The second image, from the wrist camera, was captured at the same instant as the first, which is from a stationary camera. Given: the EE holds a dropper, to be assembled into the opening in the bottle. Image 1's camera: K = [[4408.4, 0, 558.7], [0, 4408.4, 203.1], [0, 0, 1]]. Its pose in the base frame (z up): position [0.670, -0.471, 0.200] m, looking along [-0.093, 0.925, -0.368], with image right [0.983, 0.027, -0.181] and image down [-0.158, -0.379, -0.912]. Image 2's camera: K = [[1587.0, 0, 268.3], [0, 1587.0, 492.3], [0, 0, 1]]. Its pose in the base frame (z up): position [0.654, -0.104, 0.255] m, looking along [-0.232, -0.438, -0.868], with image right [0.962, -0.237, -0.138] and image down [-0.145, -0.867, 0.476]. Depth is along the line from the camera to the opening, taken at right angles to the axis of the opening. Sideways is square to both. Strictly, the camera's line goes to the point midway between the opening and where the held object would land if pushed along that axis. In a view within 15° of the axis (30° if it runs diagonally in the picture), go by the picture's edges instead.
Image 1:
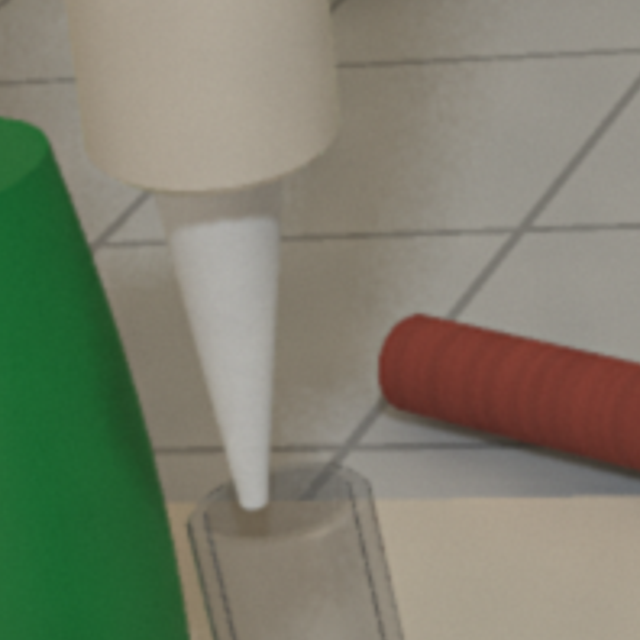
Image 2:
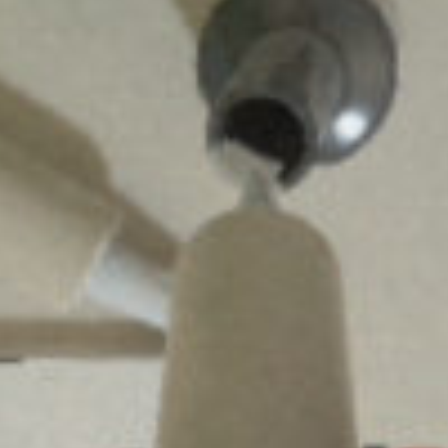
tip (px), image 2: (257, 177)
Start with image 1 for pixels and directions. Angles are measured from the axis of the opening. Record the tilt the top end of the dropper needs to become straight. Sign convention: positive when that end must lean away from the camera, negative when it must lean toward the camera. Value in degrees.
7.0°
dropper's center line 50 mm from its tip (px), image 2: (257, 356)
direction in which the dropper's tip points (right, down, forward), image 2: [0.00, -0.54, 0.84]
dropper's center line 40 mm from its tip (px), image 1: (202, 46)
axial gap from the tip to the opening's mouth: 2.4 mm
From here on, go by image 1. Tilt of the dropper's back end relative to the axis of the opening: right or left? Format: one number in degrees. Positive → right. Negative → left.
5.7
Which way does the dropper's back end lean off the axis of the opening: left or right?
right
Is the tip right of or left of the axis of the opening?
left
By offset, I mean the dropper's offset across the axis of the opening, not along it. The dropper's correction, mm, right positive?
1.8 mm
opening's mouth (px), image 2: (261, 141)
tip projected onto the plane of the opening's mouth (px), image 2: (260, 172)
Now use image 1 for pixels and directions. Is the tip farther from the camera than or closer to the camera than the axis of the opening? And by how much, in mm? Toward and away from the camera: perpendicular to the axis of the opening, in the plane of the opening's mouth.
closer, 3.8 mm
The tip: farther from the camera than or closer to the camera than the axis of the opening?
closer
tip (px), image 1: (253, 501)
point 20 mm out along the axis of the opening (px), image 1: (225, 276)
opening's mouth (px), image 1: (277, 503)
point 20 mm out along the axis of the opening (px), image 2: (237, 188)
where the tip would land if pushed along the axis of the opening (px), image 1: (260, 528)
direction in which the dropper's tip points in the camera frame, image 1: [0.06, 0.88, 0.47]
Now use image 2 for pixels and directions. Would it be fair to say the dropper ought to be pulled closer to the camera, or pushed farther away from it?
pulled
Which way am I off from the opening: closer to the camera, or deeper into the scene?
Deeper into the scene.
